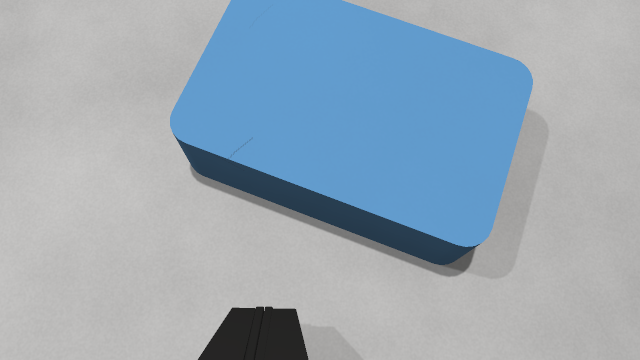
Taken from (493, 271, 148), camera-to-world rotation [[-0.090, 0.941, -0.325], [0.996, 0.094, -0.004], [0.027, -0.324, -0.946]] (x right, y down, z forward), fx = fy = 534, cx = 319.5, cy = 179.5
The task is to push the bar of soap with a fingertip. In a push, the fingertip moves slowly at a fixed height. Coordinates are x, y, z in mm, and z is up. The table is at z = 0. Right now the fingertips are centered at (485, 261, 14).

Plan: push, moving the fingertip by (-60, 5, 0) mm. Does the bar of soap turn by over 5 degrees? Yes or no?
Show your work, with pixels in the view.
The push goes from (264, 326) to (310, 104).
In the view, it goes mostly up.
The center of mass is at (351, 119).
The push's line passes left of the center of mass.
Pushing up, left of the center of mass, turns it clockwise.
Answer: Yes

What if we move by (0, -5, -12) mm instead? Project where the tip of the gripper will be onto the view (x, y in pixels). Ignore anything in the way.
(250, 327)

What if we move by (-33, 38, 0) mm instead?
(422, 211)
